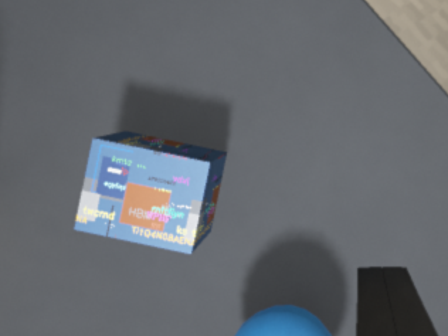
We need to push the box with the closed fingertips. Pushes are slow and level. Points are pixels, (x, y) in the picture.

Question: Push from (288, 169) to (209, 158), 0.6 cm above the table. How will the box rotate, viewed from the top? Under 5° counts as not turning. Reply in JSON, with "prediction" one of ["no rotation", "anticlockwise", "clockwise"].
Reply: {"prediction": "anticlockwise"}
